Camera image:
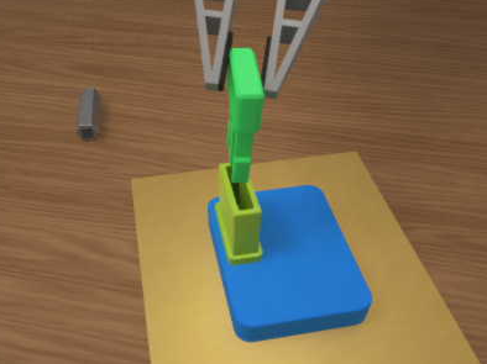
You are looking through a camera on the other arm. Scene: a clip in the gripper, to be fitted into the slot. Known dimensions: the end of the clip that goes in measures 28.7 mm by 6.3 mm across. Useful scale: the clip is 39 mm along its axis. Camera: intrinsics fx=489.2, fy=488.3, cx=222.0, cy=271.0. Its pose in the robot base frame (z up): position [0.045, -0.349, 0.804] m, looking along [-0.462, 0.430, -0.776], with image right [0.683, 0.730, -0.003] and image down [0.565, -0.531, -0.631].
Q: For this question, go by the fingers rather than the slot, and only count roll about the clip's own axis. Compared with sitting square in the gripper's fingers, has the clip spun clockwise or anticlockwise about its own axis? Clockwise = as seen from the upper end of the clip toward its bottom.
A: anticlockwise

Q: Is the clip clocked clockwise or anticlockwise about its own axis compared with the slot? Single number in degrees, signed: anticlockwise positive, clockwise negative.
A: -7

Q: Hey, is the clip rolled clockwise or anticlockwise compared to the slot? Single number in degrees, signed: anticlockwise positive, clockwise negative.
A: -7

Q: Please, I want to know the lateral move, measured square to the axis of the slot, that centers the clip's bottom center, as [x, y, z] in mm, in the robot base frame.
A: [-0.8, 2.4, 0.0]

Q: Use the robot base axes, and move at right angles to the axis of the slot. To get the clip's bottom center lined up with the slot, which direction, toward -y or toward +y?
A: +y

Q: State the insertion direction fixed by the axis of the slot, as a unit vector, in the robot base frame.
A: [0.00, 0.00, -1.00]

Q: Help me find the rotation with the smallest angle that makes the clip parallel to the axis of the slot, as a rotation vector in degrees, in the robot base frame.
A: [3, -2, 0]

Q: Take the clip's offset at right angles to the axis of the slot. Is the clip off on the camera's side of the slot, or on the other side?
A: the camera's side

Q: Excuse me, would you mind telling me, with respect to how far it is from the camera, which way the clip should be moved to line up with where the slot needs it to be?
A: Farther from the camera

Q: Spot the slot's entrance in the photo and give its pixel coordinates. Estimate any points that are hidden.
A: (239, 186)

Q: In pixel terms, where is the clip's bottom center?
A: (237, 161)

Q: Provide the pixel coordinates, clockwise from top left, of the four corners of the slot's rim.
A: (225, 166), (239, 164), (254, 208), (238, 210)

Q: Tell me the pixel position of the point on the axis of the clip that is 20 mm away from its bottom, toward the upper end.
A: (241, 118)

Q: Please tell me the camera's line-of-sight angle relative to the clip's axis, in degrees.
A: 52

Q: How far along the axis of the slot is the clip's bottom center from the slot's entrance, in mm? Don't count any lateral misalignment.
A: 15.0 mm

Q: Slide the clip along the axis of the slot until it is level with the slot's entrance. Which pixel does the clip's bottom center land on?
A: (236, 190)
